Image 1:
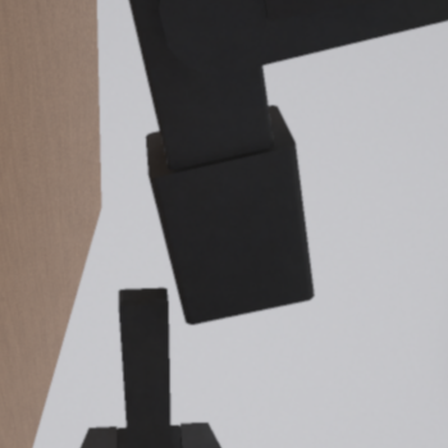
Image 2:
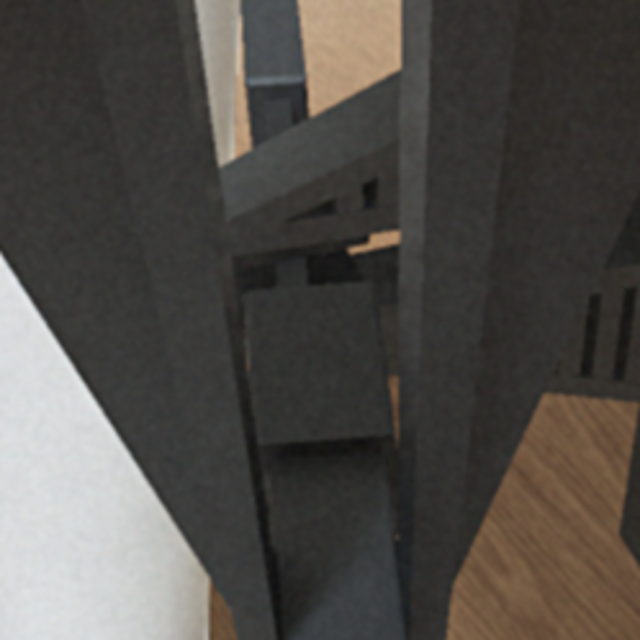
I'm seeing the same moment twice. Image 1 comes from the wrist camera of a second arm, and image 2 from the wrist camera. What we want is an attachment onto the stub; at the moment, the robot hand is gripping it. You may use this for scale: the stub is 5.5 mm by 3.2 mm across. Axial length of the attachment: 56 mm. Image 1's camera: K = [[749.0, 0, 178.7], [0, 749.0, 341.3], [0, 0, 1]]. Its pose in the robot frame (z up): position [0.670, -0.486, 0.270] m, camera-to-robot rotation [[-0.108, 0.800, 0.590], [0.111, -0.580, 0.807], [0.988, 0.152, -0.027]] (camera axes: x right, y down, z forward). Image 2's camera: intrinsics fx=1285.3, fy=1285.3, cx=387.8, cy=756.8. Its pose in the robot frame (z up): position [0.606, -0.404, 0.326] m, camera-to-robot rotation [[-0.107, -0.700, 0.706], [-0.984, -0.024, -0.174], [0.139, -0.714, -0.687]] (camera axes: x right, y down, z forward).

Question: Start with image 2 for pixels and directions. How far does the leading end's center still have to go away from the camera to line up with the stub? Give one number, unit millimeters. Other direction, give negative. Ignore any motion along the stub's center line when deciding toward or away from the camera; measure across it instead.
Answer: 10.9
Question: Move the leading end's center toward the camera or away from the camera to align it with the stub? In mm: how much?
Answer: 10.9 mm away
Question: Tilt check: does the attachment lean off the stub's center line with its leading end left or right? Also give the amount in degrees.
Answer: 0.3° left
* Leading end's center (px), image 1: (243, 285)
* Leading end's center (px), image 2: (313, 343)
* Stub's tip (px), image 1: (143, 293)
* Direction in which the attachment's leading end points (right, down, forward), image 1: [0.21, 0.78, 0.58]
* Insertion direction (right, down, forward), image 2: [-0.09, -0.78, 0.62]
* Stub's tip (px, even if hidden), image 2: (304, 435)
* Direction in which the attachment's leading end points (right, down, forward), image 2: [-0.10, -0.89, 0.45]
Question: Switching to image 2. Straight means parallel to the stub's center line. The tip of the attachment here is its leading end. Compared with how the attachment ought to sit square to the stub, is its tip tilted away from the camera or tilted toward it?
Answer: Toward it
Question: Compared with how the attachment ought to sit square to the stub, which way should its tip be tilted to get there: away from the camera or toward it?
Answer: Away from the camera
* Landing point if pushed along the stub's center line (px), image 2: (312, 333)
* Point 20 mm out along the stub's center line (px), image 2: (316, 580)
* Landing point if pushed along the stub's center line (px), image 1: (243, 297)
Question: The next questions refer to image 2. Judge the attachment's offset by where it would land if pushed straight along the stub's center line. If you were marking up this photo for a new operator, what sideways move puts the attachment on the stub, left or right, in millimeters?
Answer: Left, 1.6 mm
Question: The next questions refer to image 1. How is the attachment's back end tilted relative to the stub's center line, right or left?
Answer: Left
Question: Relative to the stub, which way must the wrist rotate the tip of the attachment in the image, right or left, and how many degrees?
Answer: Left, 11.5 degrees
